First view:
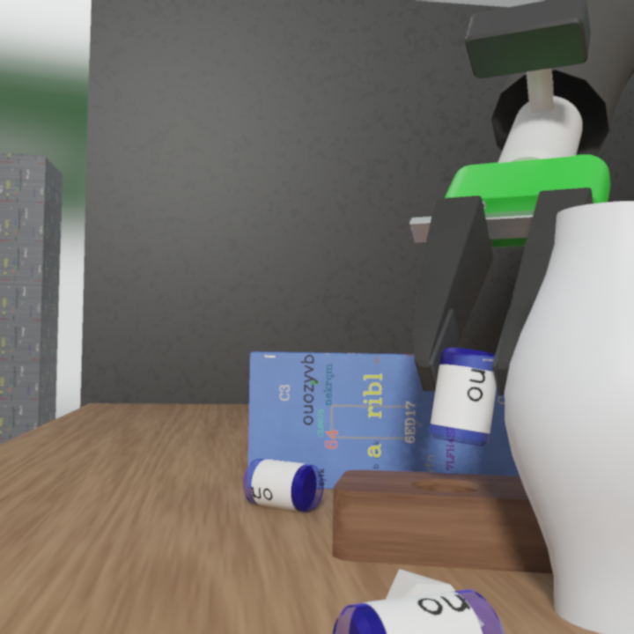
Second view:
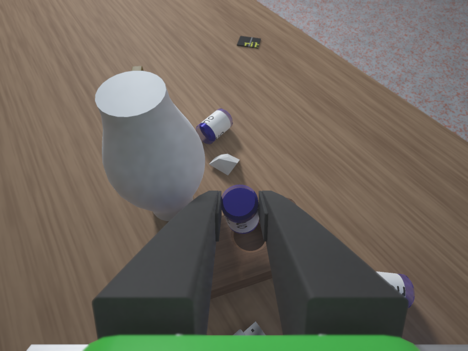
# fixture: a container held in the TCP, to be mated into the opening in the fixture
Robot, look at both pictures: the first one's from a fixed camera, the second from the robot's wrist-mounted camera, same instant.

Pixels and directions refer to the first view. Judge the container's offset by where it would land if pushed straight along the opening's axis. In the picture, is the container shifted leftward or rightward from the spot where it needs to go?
It's shifted rightward.

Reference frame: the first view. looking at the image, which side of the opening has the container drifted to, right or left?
right

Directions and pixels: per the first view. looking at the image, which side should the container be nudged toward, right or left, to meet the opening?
left

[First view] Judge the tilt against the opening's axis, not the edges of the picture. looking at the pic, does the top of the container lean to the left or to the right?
right

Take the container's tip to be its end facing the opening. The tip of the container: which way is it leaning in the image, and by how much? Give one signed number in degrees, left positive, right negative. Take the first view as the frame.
8°

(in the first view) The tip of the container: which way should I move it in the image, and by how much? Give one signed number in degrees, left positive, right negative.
-8°

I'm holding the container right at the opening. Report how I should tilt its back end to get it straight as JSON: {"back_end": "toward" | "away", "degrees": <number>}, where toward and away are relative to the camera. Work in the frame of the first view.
{"back_end": "toward", "degrees": 6}

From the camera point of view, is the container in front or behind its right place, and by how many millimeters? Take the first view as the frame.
In front, 5.9 mm

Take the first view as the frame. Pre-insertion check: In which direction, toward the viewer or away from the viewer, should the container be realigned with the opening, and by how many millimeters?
Away from the viewer, 5.9 mm

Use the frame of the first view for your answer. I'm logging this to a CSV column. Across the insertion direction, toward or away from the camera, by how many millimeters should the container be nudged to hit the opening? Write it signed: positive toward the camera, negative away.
-5.9
